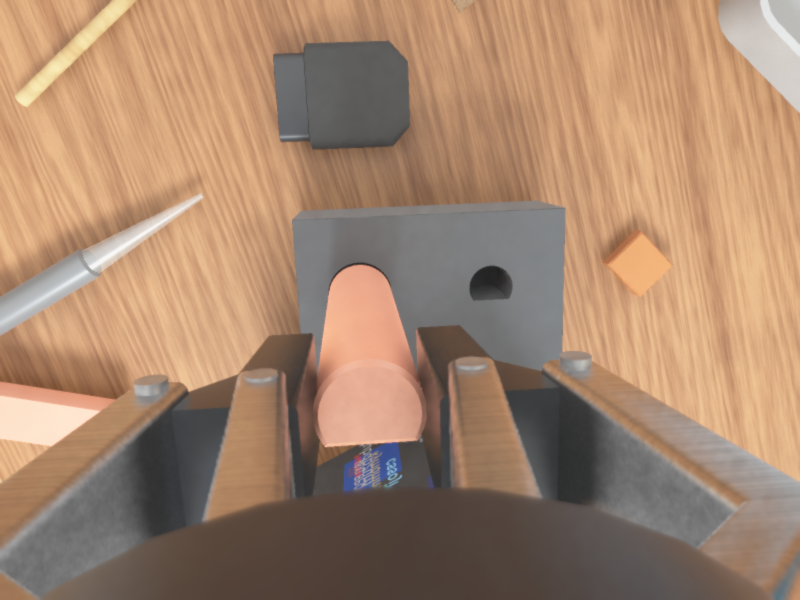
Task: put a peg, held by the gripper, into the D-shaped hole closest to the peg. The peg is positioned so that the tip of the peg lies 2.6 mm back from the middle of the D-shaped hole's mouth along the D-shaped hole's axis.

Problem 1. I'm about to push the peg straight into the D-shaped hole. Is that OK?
Yes. It's lined up and straight, so guide it straight in.
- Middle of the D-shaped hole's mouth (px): [360, 293]
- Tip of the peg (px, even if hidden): [360, 295]
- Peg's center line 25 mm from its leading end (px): [361, 313]
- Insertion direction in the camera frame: [-0.07, -0.23, 0.97]
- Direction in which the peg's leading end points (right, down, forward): [-0.08, -0.23, 0.97]
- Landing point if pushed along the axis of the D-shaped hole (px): [360, 293]
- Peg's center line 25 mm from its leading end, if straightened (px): [360, 314]
